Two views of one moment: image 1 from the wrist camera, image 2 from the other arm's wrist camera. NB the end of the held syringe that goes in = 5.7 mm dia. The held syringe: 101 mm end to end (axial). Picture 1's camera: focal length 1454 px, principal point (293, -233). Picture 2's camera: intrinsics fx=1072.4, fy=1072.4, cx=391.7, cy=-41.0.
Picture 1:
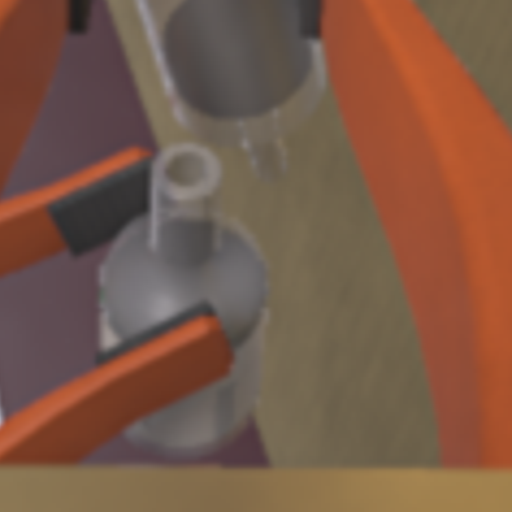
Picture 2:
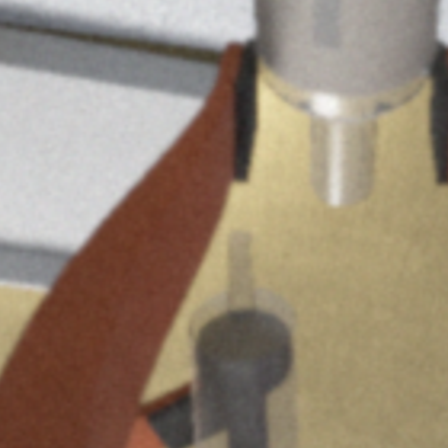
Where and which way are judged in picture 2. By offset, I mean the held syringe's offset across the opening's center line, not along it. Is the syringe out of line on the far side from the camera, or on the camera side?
On the far side from the camera, 7.2 mm.
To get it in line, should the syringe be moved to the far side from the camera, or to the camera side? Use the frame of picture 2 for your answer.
To the camera side, 7.2 mm.
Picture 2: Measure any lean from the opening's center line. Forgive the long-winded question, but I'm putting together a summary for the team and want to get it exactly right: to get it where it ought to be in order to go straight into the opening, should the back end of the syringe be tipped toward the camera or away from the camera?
Away
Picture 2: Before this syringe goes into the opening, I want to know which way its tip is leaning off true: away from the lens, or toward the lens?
Away from the lens
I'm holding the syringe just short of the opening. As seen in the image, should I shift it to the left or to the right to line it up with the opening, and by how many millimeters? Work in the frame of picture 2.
To the right, 19.1 mm
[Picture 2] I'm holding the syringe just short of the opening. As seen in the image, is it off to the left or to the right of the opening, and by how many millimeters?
To the left, 19.1 mm
